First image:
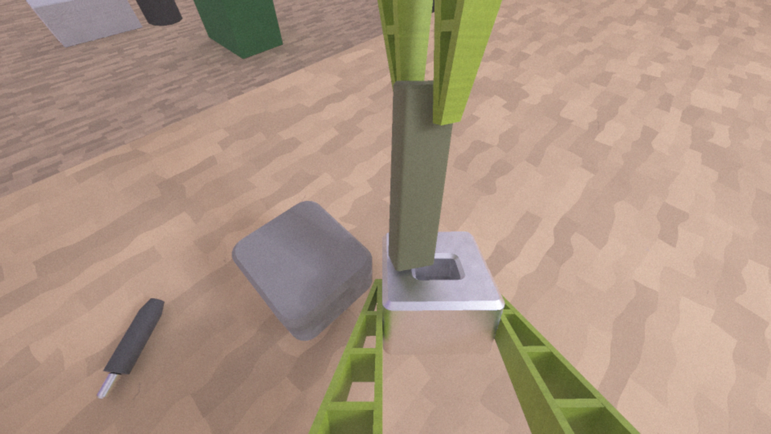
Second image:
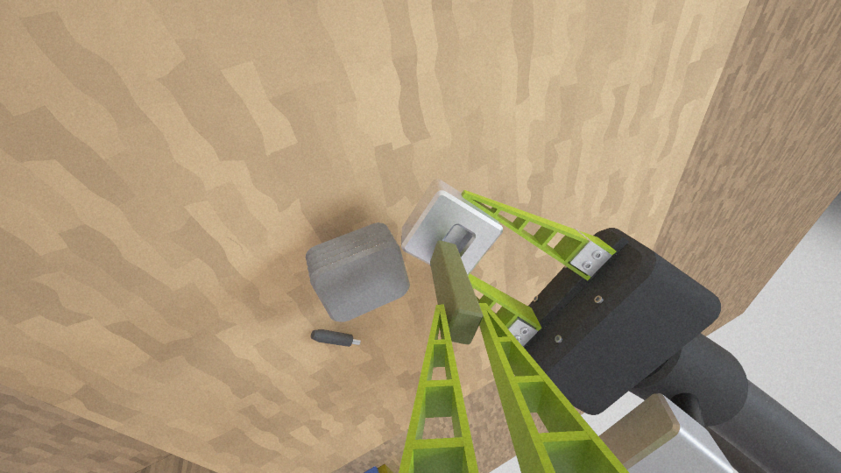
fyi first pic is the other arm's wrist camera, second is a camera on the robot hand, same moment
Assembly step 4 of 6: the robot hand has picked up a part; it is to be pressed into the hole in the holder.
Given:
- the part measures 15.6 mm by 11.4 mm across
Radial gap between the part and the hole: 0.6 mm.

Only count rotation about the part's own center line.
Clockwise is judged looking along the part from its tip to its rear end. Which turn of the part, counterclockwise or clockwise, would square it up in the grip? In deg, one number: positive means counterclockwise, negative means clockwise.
-18
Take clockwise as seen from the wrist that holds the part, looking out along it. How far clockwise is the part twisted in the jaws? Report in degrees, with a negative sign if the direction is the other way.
+18
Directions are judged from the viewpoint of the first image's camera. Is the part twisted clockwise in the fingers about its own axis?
yes
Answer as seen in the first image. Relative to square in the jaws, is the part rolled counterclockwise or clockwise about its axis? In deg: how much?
18 deg clockwise
